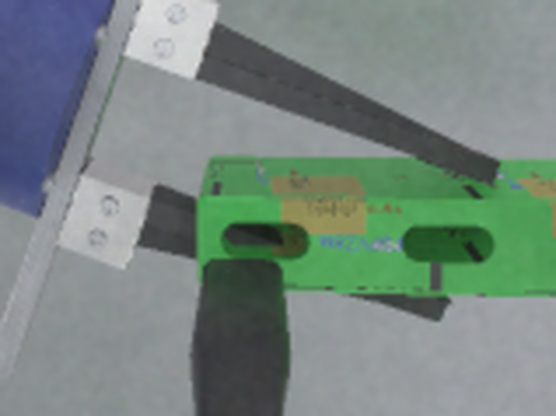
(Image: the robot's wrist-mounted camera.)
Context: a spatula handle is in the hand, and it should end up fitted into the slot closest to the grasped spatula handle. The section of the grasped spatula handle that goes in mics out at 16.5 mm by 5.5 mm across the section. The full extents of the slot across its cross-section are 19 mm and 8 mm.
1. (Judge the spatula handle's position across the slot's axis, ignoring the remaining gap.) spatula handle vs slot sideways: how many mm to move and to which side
5 mm, right
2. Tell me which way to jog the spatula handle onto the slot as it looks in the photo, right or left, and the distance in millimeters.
Right, 5 millimeters
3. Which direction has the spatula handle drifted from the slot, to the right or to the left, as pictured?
It has drifted to the left.
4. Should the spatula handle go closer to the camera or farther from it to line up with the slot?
Closer
